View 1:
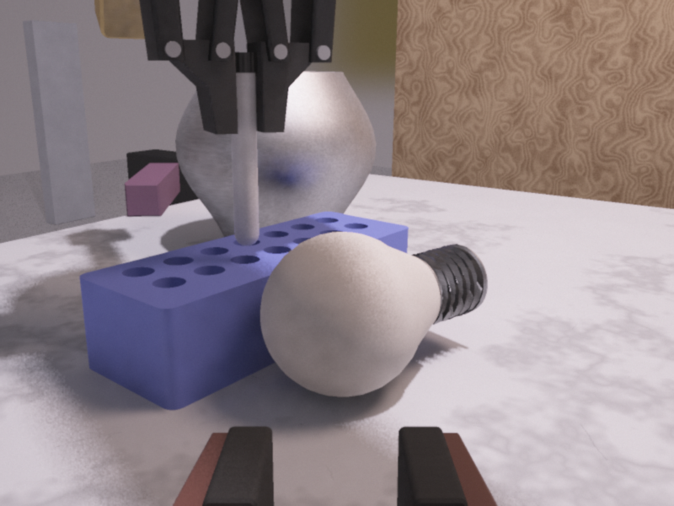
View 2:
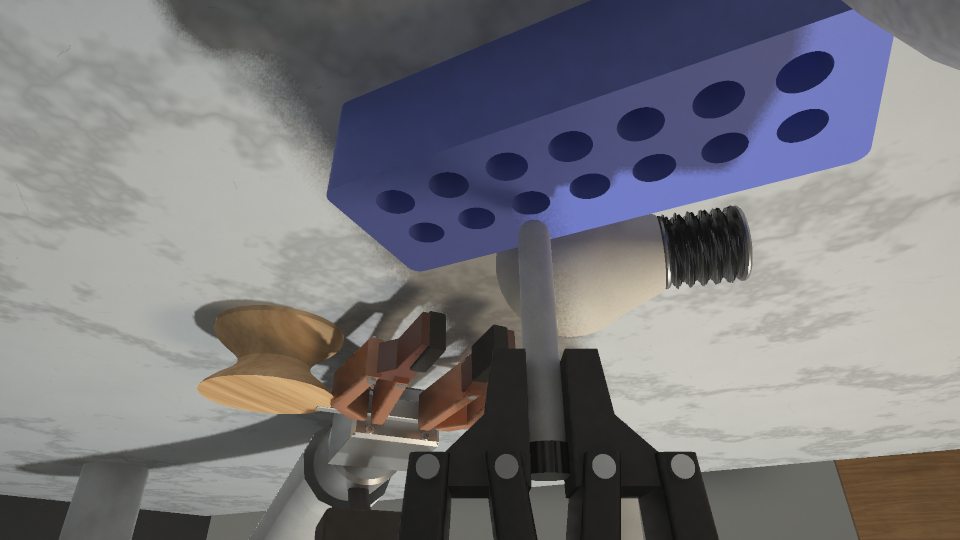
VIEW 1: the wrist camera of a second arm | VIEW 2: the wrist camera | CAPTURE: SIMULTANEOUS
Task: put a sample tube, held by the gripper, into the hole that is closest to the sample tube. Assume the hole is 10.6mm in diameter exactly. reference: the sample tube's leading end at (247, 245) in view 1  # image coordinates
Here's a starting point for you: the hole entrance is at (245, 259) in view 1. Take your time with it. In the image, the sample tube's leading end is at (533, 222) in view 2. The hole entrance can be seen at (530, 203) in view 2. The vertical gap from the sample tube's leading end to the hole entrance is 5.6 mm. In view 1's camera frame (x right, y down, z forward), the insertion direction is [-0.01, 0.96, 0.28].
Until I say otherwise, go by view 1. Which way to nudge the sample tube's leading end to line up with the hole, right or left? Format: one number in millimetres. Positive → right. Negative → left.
-0.8

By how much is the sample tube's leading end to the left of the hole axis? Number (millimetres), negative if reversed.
-0.8

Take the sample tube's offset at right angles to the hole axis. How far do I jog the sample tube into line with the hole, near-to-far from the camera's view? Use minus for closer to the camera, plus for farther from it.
+1.1 mm

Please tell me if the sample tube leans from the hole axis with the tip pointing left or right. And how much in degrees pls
0°

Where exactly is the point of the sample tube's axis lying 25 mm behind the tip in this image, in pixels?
(245, 174)

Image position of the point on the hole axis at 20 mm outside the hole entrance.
(243, 204)

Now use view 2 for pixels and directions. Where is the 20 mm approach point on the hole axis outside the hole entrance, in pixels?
(534, 266)

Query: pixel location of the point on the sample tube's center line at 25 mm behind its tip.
(538, 306)

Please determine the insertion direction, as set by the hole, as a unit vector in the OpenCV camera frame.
[0.00, -0.87, 0.50]

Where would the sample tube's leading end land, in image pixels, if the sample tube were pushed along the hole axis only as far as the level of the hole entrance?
(532, 206)

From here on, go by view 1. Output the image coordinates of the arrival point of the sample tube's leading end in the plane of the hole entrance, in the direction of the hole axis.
(247, 260)
